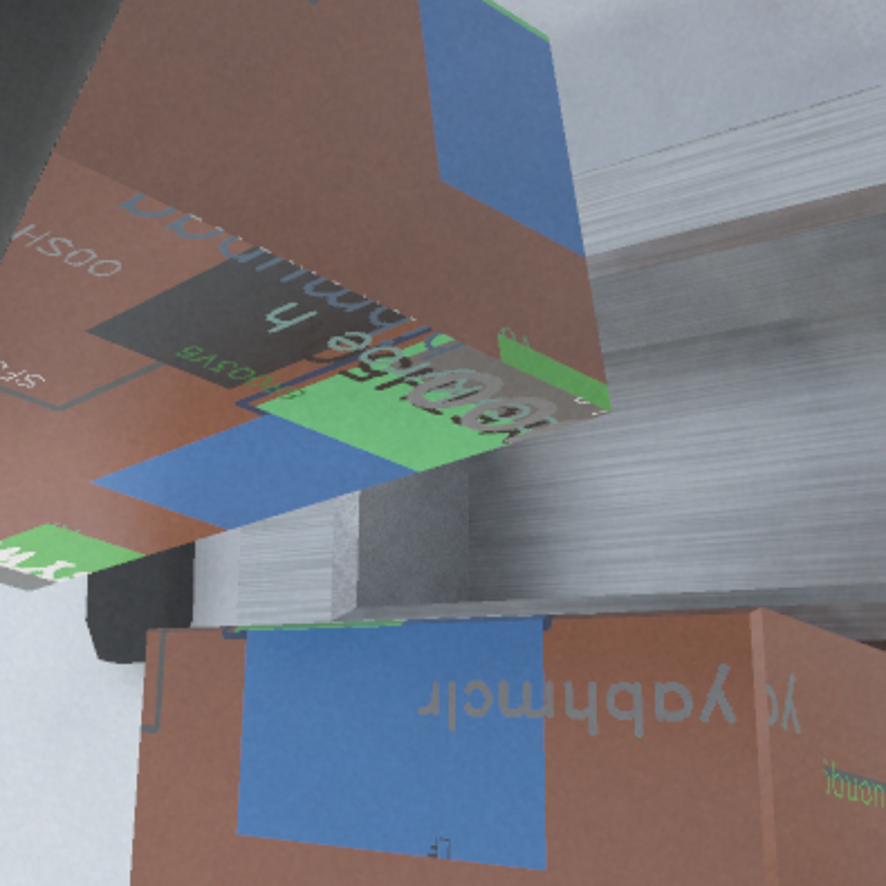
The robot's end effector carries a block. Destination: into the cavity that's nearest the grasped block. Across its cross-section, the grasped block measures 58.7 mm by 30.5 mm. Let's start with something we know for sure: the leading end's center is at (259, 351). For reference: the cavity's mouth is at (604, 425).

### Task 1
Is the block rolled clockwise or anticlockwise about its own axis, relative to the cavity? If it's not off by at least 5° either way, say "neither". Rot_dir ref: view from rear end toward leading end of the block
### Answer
anticlockwise

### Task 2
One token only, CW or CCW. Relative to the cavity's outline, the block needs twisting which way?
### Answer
CW

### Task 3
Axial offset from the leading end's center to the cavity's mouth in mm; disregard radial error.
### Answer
48.1 mm

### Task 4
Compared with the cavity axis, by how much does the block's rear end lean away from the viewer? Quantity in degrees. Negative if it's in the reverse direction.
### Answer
2

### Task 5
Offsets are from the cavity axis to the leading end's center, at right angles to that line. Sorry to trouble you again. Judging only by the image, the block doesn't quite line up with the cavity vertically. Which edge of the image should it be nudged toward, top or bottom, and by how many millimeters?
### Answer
Top, 5.9 mm

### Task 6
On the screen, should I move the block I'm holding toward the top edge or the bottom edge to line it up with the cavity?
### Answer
top

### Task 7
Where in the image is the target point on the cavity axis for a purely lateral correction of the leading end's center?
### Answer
(278, 284)

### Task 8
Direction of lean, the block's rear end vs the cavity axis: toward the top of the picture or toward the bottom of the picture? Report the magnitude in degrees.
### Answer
up, 1°

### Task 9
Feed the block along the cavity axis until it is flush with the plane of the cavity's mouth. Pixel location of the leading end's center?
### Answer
(589, 482)

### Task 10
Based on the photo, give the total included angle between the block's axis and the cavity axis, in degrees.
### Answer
2°
